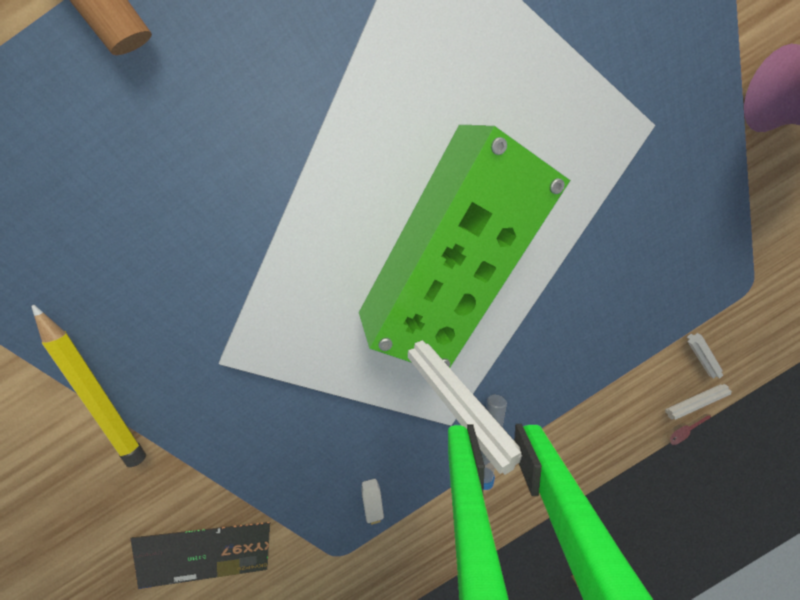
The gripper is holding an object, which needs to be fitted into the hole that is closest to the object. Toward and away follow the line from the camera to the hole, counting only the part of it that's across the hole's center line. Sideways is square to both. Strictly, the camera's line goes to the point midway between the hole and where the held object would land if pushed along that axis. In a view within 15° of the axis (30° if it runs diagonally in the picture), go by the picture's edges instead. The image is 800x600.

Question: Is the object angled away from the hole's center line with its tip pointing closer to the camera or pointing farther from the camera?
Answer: closer

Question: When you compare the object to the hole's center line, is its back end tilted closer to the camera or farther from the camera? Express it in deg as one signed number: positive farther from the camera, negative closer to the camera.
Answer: 16

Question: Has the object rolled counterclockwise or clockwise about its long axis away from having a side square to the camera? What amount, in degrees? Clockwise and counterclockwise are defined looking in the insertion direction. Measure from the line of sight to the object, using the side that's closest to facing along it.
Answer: clockwise, 33°

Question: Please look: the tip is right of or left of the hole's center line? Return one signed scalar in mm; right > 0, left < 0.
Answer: -4.2

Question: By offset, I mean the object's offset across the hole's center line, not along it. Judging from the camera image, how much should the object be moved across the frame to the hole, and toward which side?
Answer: 4.2 mm toward the right

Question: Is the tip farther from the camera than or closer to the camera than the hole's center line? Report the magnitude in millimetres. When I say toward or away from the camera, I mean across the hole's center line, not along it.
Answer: farther, 1.0 mm

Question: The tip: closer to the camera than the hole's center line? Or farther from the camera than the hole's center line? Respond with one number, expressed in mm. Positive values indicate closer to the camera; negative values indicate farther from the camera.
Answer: -1.0

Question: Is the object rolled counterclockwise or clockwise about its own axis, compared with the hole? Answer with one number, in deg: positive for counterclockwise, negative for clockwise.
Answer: 29

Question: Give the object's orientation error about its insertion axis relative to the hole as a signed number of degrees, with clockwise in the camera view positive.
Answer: -29°

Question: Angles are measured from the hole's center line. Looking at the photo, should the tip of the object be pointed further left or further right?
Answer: It should be pointed further right.

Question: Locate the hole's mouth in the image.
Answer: (414, 323)

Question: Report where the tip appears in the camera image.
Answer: (417, 350)

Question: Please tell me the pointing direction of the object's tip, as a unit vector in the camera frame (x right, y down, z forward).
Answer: [-0.50, -0.52, 0.69]

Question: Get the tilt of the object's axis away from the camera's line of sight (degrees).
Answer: 54°

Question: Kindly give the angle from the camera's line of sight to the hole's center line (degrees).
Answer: 33°

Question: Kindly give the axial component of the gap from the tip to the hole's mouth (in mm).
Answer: 18.1 mm

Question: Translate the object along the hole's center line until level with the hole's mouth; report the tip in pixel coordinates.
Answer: (407, 329)

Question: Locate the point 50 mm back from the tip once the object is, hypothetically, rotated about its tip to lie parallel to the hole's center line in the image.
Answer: (462, 438)
